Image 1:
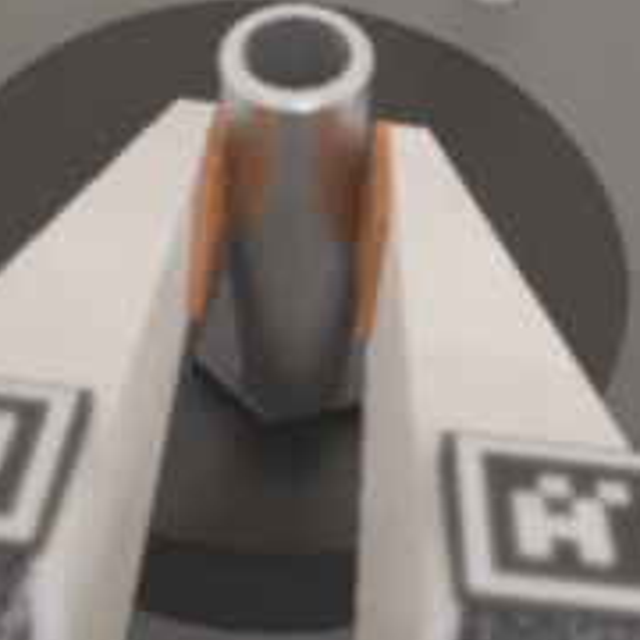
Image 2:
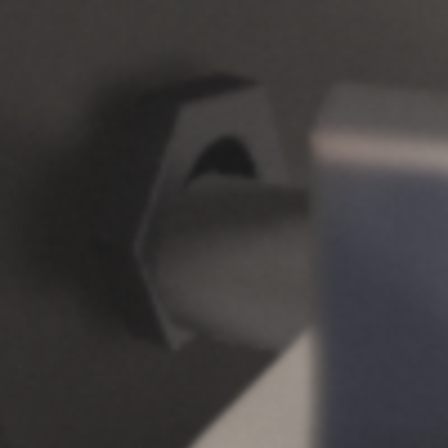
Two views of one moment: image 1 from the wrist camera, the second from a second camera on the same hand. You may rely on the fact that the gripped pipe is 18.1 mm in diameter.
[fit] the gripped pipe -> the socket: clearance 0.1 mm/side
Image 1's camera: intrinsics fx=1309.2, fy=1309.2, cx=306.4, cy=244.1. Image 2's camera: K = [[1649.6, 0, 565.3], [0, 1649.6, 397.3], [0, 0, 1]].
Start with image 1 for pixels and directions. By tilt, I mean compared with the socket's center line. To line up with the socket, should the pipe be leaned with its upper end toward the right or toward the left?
Its upper end should be leaned toward the right.
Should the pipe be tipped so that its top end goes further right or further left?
right
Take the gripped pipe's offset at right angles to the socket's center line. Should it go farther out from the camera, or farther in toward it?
Farther out from the camera, 8.5 mm.
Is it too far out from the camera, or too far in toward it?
Too far in toward the camera, 8.5 mm.
